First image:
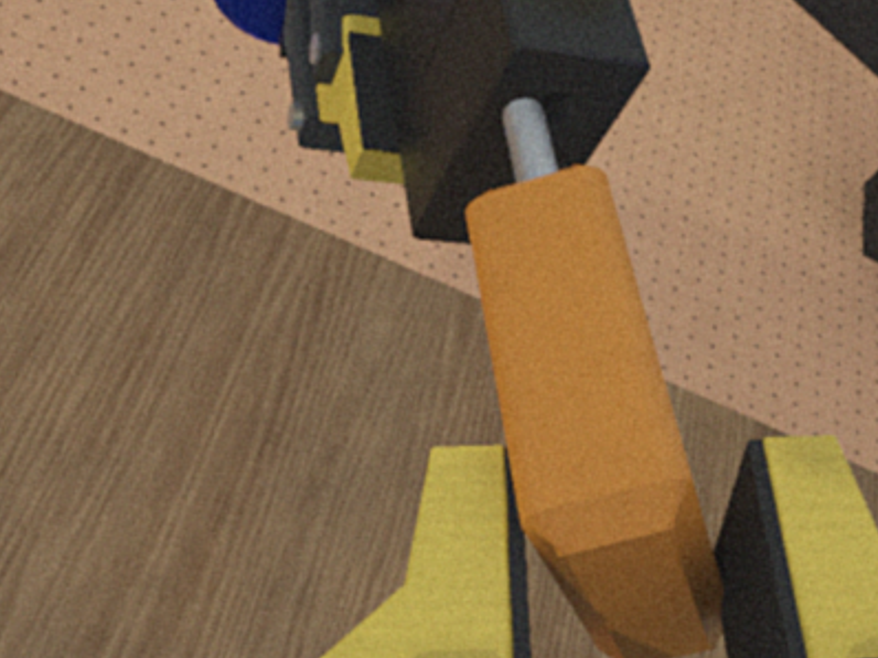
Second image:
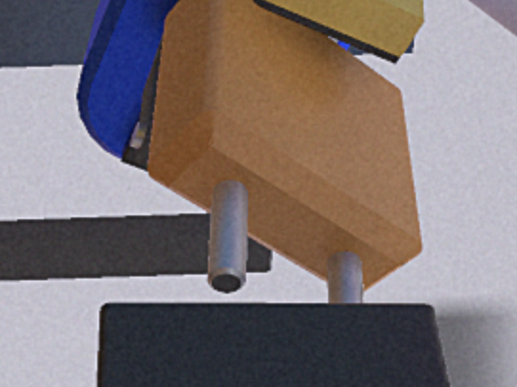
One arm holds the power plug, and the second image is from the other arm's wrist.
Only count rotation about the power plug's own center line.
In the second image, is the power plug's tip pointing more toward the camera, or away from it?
toward

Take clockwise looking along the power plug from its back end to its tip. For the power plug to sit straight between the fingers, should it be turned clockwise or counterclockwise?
clockwise

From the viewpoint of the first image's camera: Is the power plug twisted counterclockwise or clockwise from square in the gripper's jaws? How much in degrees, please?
14.4° counterclockwise
